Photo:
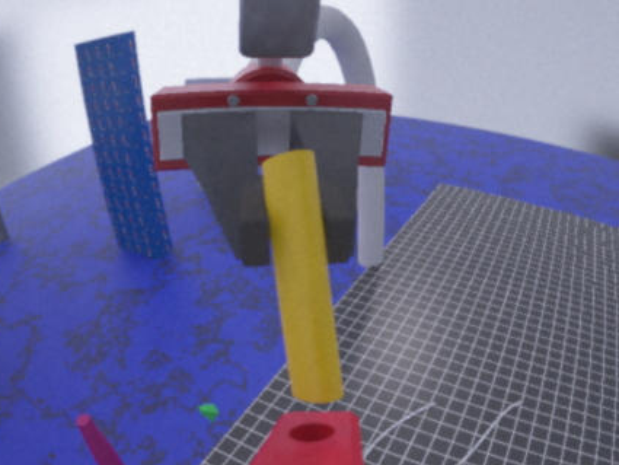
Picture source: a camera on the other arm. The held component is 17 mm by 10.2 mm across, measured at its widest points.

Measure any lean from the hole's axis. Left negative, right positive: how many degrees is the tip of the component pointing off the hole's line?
6°

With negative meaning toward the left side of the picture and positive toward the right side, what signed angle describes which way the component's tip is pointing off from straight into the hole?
+6°

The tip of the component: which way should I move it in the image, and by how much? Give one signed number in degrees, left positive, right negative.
6°

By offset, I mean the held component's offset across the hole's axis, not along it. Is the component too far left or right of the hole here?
right

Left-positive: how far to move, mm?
1.6 mm

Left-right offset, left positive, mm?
-1.6 mm

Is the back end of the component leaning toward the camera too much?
Yes
